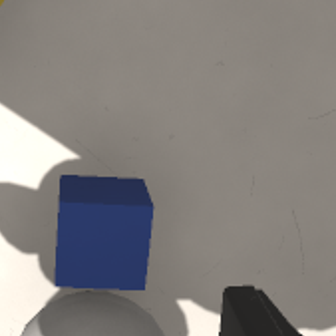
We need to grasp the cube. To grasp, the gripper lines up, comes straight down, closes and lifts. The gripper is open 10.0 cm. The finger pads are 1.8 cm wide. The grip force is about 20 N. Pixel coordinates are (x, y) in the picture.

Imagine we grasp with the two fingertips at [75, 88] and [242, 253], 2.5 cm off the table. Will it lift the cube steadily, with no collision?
No
